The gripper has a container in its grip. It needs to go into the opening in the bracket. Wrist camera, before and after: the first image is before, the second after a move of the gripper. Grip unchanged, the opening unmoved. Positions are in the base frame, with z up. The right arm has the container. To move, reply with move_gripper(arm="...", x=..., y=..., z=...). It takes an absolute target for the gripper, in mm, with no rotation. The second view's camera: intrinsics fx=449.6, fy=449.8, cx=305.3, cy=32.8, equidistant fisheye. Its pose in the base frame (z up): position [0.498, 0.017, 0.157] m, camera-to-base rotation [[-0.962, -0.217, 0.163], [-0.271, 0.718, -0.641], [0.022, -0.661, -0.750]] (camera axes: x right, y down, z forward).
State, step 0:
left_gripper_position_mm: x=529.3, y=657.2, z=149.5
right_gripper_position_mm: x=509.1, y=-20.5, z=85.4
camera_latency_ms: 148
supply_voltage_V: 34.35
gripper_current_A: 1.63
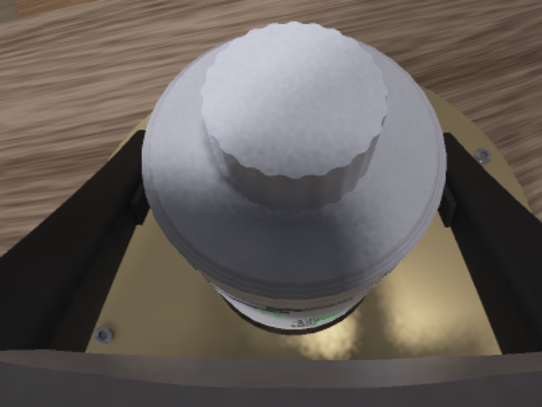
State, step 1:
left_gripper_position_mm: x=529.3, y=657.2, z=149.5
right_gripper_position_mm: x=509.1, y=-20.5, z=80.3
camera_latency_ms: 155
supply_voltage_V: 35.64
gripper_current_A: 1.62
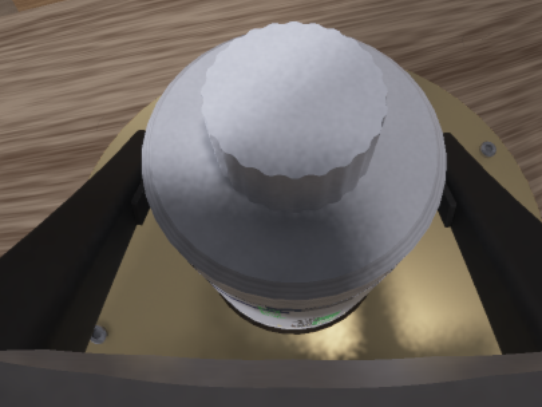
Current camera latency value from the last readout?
155 ms
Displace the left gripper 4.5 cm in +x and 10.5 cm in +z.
move_gripper(arm="left", x=574.3, y=657.2, z=254.5)
